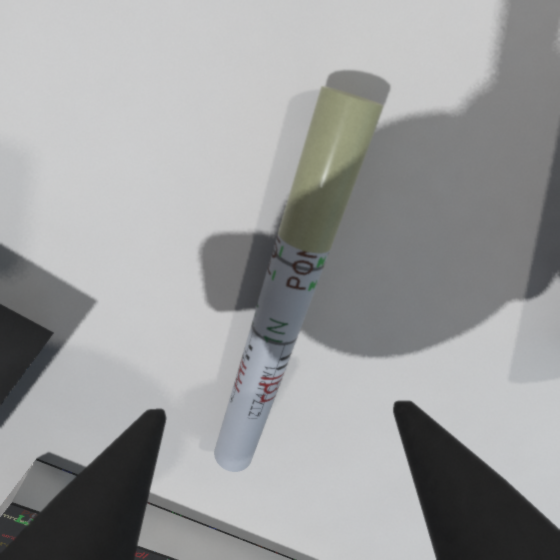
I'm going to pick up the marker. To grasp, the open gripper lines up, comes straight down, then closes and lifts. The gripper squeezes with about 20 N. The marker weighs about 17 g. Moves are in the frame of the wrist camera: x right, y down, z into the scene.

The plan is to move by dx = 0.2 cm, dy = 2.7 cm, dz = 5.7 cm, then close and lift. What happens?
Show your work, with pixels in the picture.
Open fingertips: (208, 432) and (358, 427)
Their height above the table: 0.3 cm
Way in: clear.
The fingers overlap it by 1.3 cm from their tips.
Width at the pads: 1.6 cm
Once gripped, the pads press on it about 5° from head-on.
Weight: about 17 g
Center of mass: (278, 319), 6.2 cm horizontally from the middle of where it's gripped
The pads can hold that.
Answer: It's held firmly, and lifts cleanly.
